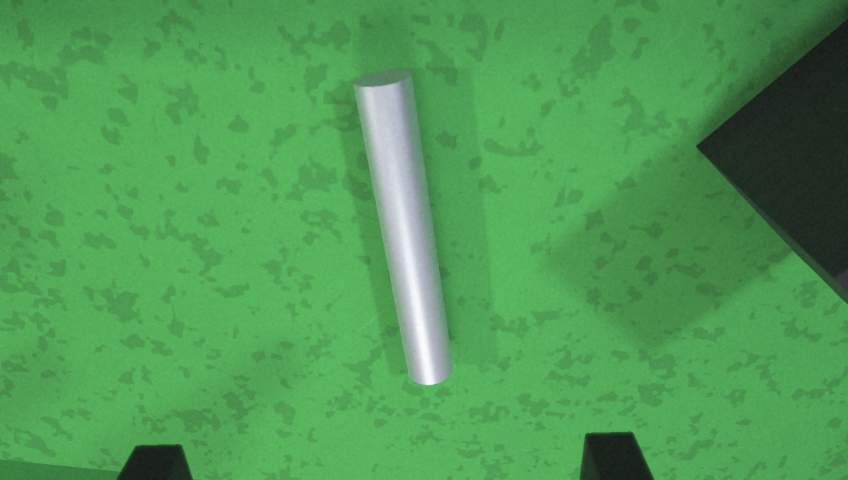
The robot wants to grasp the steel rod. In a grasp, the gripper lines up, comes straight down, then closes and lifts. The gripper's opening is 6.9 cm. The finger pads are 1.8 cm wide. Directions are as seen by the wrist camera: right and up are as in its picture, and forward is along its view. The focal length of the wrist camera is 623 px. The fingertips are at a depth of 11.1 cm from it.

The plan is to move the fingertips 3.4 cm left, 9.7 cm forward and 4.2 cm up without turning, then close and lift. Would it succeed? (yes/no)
no

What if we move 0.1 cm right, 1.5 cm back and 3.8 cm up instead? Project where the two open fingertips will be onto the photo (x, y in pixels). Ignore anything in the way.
(161, 274) and (610, 259)

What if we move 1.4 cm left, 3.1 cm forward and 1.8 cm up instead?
(182, 350) and (485, 341)

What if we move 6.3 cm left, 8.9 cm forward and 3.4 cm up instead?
(98, 268) and (312, 261)
